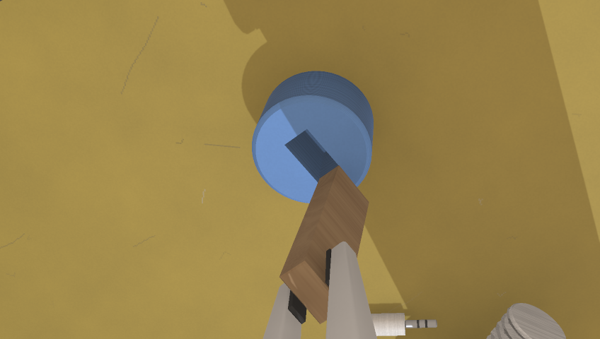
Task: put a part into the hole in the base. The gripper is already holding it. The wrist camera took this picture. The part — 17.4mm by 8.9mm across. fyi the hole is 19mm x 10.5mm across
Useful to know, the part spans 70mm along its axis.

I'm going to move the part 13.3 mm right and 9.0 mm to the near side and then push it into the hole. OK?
No. That move goes the wrong way. Tilt the part's rear end 4° right and 6° to the far side, pivoting on its tip. Shift the part 13.3 mm left and 9.0 mm to the near side. Then guide it straight in.
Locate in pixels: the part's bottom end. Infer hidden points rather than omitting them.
(344, 189)
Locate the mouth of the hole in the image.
(312, 156)
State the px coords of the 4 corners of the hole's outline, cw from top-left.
(284, 144), (307, 128), (340, 167), (318, 182)
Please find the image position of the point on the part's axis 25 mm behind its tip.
(335, 220)
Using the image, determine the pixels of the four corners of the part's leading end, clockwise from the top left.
(321, 178), (338, 166), (367, 201), (349, 212)
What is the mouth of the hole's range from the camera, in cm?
24.3 cm
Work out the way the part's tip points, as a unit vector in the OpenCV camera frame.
[0.18, -0.37, 0.91]
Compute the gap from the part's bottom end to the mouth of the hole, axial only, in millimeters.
3.8
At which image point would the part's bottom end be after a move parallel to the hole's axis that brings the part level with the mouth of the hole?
(345, 184)
